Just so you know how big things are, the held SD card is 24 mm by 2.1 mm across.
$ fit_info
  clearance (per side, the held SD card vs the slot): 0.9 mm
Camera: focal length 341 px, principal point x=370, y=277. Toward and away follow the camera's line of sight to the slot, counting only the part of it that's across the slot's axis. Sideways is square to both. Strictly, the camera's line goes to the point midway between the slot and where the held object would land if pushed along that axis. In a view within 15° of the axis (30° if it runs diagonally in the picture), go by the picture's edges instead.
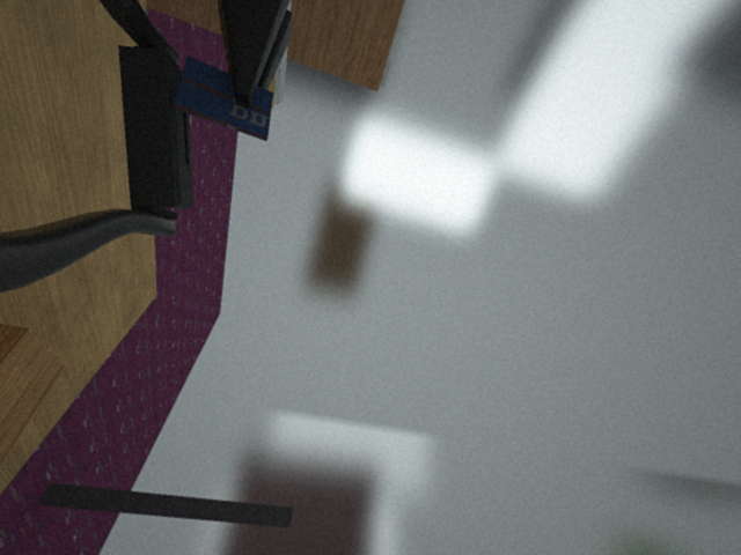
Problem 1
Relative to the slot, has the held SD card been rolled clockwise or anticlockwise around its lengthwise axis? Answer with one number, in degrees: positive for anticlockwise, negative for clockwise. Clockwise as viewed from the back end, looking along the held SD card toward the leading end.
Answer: -29

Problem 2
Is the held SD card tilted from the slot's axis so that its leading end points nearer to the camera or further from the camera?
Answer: nearer

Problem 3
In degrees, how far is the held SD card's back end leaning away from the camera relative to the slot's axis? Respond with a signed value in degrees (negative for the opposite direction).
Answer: 11

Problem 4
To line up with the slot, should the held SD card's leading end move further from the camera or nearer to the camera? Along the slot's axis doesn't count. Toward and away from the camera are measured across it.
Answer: further

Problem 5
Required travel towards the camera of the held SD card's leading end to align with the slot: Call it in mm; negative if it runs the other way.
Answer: -4

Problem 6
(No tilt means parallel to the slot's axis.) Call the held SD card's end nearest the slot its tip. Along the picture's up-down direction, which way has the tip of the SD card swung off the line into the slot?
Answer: Upward

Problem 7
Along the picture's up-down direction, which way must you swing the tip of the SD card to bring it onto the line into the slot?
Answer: Downward

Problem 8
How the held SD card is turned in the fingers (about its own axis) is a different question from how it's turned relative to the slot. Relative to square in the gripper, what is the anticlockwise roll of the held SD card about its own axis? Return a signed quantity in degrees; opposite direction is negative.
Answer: 0
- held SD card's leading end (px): x=180, y=80
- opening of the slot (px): x=185, y=129
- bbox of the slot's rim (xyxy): [182, 92, 188, 165]
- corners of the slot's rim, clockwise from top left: x=182, y=92, x=185, y=96, x=188, y=165, x=185, y=163
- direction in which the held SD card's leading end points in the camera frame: [-0.86, -0.17, -0.48]
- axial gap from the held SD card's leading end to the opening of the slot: 2 mm
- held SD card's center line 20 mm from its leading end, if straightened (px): x=239, y=87
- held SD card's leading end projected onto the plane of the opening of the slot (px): x=175, y=80
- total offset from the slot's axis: 17 mm
